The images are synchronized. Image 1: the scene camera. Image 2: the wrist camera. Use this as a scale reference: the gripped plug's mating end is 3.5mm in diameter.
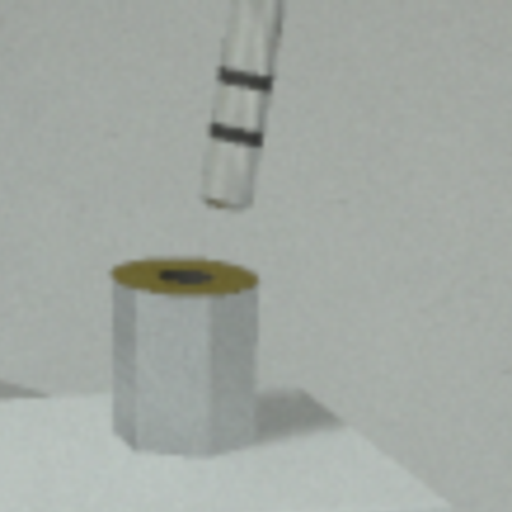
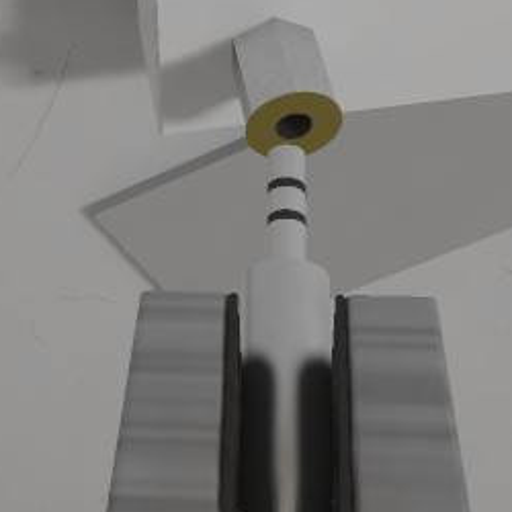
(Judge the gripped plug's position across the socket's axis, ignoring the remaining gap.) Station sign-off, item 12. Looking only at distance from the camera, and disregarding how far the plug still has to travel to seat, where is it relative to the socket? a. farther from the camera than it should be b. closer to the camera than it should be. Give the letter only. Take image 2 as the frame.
b

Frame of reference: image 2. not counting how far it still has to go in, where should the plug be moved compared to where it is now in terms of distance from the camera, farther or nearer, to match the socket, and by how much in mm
farther, 3 mm

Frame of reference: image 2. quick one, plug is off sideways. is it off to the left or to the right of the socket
to the left

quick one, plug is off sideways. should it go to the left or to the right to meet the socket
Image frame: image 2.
to the right

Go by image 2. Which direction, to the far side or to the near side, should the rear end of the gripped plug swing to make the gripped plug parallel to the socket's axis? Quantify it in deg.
near side, 3°

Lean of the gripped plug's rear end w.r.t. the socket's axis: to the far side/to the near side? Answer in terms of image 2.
far side

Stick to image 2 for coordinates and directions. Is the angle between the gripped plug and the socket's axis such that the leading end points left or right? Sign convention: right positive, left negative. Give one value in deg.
+13

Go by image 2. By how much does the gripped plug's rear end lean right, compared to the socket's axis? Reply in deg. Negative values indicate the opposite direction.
-13
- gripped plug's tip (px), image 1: [224, 207]
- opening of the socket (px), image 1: [185, 277]
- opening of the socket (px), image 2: [293, 126]
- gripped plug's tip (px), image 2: [286, 150]
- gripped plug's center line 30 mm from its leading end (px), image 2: [286, 452]
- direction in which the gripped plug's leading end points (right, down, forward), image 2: [0.09, -0.79, 0.60]
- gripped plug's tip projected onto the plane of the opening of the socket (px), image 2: [276, 112]
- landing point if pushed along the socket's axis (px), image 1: [223, 284]
